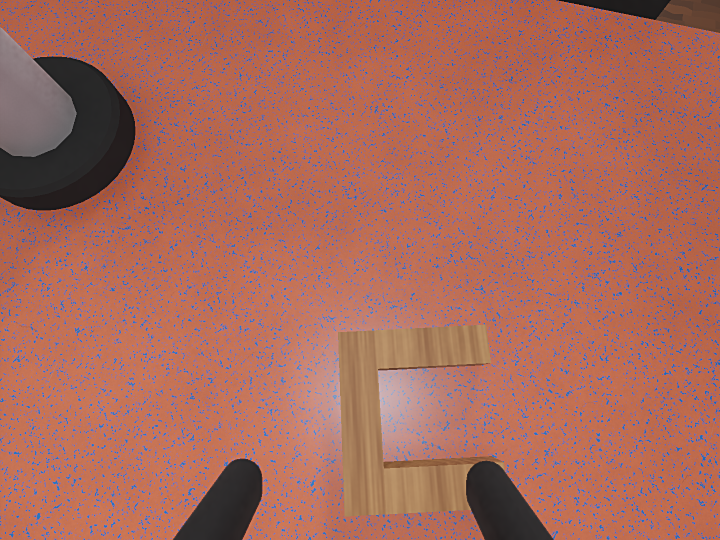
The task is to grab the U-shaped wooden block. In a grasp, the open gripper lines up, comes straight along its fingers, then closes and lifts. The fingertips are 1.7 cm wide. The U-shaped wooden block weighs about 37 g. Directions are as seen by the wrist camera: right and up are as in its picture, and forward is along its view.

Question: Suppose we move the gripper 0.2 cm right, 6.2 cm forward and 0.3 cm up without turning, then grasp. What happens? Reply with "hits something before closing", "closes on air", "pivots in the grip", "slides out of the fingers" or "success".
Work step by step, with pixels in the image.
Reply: Open fingertips: (299, 408) and (437, 409)
Their height above the table: 1.5 cm
Way in: clear.
The fingers overlap it by 0.6 cm from their tips.
Width at the pads: 1.7 cm
Once gripped, the pads press on it head-on.
Weight: about 37 g
Center of mass: (403, 414)
The pads can hold that.
Answer: success
